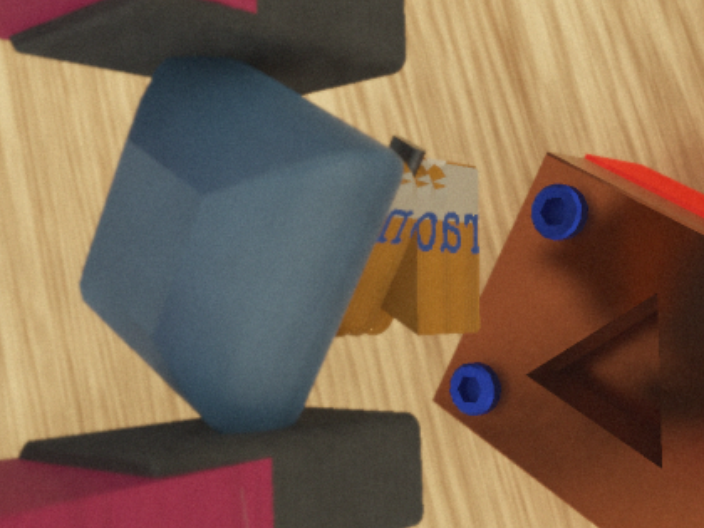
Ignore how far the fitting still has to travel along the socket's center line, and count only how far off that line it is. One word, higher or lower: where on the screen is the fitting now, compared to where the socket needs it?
higher
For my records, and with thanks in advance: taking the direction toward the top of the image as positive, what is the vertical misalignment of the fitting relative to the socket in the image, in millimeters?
+15.1 mm
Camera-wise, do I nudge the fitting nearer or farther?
nearer
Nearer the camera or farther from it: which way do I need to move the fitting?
Nearer the camera.
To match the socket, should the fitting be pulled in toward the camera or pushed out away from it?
Pulled in
